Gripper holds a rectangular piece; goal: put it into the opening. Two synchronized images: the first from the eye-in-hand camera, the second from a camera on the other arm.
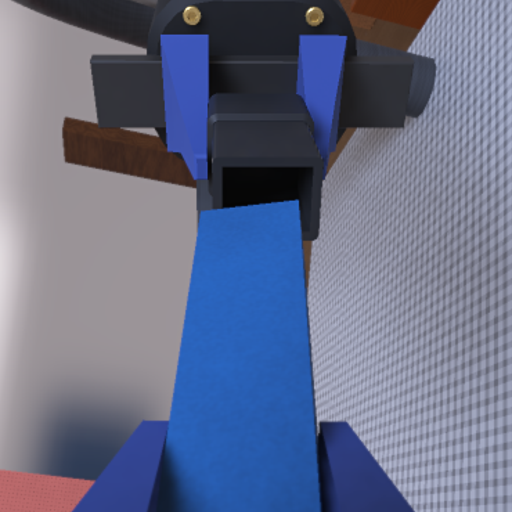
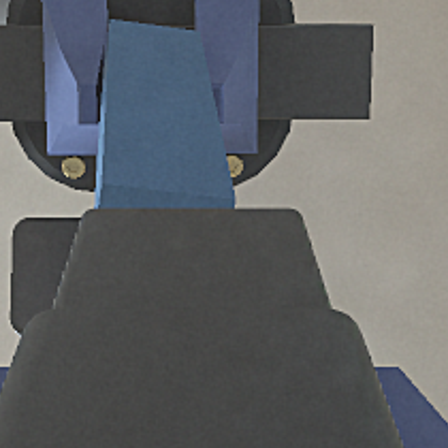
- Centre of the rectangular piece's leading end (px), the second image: (162,235)
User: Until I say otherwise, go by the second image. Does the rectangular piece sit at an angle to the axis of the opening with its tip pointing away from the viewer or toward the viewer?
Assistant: Away
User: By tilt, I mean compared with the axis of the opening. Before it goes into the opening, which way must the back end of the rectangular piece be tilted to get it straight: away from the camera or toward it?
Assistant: The back end must be tilted 8° away from the camera.
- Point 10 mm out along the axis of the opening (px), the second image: (191,258)
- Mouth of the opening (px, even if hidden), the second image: (191,291)
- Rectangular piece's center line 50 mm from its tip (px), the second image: (153,99)
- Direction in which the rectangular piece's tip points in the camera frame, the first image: [0.02, -0.64, 0.77]
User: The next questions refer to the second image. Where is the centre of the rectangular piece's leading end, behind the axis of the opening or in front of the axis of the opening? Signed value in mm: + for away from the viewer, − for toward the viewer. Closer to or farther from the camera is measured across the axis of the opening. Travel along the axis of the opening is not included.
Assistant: +2.3
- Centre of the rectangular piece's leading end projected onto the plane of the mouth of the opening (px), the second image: (156,310)
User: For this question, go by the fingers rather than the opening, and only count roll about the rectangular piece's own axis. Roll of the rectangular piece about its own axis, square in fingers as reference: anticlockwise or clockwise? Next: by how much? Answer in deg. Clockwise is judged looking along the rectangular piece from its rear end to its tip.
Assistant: Anticlockwise, 8°
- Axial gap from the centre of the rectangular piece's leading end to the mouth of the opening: 24.0 mm
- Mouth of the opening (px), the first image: (267,200)
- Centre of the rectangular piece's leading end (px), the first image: (254,236)
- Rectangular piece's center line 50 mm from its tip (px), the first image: (247,456)
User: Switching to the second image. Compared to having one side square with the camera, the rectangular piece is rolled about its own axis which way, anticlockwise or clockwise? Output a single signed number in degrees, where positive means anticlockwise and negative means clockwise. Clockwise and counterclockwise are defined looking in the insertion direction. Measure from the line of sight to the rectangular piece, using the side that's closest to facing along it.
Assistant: +11
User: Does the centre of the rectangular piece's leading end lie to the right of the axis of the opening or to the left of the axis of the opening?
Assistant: Left
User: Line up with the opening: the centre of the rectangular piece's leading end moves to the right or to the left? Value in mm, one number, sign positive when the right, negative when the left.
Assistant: +3.6
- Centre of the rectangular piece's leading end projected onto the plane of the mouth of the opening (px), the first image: (249,190)
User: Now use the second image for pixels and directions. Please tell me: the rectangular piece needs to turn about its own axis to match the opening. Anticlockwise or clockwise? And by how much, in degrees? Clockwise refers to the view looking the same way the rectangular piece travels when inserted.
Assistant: Clockwise, 9°
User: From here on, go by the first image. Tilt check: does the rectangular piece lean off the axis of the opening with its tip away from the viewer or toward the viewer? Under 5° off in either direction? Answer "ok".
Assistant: Toward
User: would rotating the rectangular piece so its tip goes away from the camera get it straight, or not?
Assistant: yes
